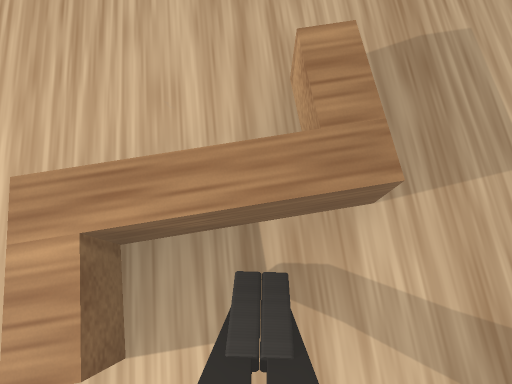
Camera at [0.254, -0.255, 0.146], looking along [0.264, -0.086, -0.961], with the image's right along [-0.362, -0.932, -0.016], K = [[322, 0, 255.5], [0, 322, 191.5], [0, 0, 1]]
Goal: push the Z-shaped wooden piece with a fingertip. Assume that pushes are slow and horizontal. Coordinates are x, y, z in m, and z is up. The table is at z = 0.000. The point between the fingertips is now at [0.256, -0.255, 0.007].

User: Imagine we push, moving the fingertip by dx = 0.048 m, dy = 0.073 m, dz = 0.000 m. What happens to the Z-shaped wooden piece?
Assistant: It slides, and turns clockwise by about 20° (seen from above).

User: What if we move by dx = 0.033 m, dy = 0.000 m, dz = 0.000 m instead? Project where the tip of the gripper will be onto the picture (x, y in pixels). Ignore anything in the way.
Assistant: [234, 206]

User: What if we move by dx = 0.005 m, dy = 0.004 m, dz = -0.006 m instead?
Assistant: [249, 272]

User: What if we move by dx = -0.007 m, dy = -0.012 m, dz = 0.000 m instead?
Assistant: [295, 283]

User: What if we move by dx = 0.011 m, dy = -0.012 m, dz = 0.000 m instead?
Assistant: [278, 243]
